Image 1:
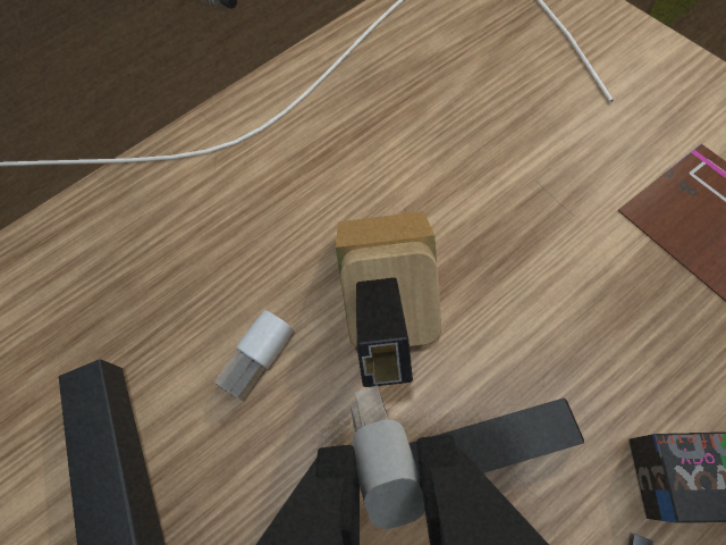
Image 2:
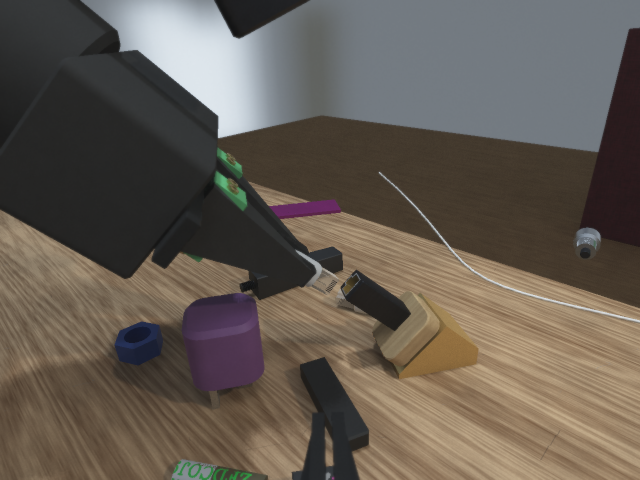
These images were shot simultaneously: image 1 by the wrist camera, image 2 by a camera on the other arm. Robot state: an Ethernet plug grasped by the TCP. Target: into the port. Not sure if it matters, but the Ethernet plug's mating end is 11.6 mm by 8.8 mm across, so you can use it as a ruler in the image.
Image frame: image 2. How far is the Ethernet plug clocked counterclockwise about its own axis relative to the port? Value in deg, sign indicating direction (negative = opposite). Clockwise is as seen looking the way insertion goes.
8
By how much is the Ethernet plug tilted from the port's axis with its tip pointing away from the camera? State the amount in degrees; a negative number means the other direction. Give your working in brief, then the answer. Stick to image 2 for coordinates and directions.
Tip at (331, 285)
10 mm back along its center line: (319, 278)
If it were straight, that would be at (318, 277)
The difference has a component of 0.9 px towards the camera
At about 0.82 px/mm, that's 0.9 / 0.82 = 1.1 mm
Its back end leans asin(1.1 / 10) = 6° that way, so its tip points away from the camera
Final answer: 6
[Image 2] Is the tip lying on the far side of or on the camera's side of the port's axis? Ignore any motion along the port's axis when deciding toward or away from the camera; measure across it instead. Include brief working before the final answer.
Image 2: tip at (331, 285), port at (351, 284)
Image 1: tip at (371, 404), port at (385, 363)
Let g be the gap along the axis, d the offset away from image 2's camera, and s the offset downward in image 2
s ≈ 6.6 mm
In image 2 it looks 9.2 mm out along the axis: 0.85 g + 0.53 d - 0.01 s = 9.2
In image 1 it looks -5.0 mm across the axis (right is positive): -0.95 d + 0.31 s = -5.0
Solving: g = 6.3 mm, d = 7.4 mm
Final answer: far side
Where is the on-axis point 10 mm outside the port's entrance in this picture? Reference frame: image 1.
(387, 385)
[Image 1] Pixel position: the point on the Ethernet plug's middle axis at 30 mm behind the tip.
(392, 491)
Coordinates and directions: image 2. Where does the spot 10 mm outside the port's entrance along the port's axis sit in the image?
(338, 276)
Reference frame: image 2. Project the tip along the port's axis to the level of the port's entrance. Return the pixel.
(339, 290)
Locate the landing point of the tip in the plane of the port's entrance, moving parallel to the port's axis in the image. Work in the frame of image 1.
(370, 390)
